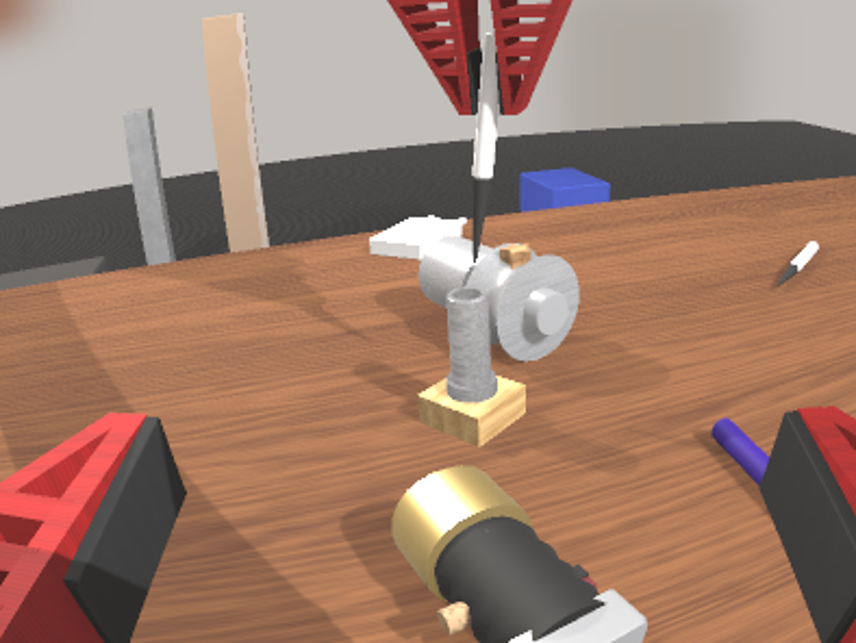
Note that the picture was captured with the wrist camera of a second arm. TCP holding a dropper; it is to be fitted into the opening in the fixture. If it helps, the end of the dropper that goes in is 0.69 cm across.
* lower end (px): (474, 262)
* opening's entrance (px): (467, 294)
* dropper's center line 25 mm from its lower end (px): (480, 194)
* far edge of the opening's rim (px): (466, 288)
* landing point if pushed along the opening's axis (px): (475, 272)
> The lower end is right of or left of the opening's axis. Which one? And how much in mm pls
right, 3 mm
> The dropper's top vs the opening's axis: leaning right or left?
right
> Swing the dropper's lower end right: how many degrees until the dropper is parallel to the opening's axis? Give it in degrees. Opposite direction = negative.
7.4
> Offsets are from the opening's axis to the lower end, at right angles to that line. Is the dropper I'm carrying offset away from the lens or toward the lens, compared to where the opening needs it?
It's offset away from the lens.
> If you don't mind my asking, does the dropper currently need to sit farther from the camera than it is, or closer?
closer
